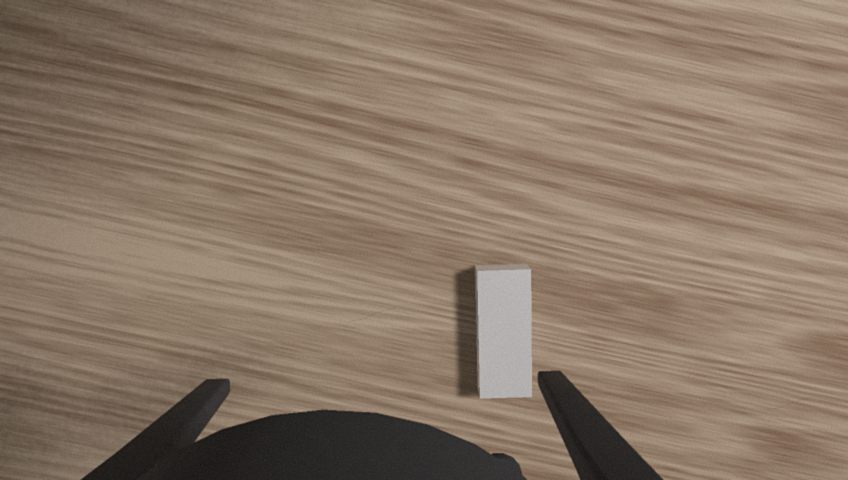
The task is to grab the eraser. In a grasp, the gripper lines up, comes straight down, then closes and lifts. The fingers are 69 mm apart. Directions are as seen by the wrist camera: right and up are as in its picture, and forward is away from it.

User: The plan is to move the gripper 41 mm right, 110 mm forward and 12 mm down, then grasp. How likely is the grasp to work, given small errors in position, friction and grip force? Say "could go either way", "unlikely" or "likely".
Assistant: could go either way

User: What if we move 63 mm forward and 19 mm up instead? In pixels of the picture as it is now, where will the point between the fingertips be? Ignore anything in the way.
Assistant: (395, 281)

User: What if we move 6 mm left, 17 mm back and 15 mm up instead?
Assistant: (347, 324)

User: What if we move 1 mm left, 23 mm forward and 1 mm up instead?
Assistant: (386, 360)

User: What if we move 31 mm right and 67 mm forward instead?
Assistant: (492, 337)
